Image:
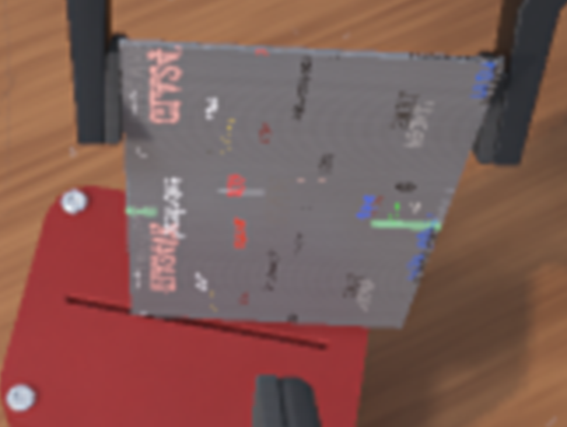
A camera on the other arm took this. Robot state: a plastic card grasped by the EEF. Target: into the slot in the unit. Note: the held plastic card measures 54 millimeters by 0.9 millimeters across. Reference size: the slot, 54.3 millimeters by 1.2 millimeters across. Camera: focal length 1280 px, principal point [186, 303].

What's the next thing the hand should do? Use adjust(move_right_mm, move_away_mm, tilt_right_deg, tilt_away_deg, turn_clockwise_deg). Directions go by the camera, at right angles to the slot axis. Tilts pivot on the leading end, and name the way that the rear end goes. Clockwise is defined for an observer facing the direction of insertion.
adjust(-13.9, 1.4, 0, 0, 8)
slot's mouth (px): [196, 321]
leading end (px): [266, 319]
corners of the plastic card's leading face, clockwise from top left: [138, 311], [394, 324], [394, 328], [138, 315]
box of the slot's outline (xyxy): [72, 296, 322, 346]
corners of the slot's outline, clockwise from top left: [73, 296], [322, 341], [321, 346], [72, 301]
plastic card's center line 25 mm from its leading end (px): [276, 259]
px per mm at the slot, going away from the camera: 4.4
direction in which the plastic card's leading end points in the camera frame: [-0.02, 0.45, 0.89]
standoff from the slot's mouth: 7.2 mm
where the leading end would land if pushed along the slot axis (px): [263, 335]
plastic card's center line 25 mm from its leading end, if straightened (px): [276, 259]
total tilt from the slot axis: 0°
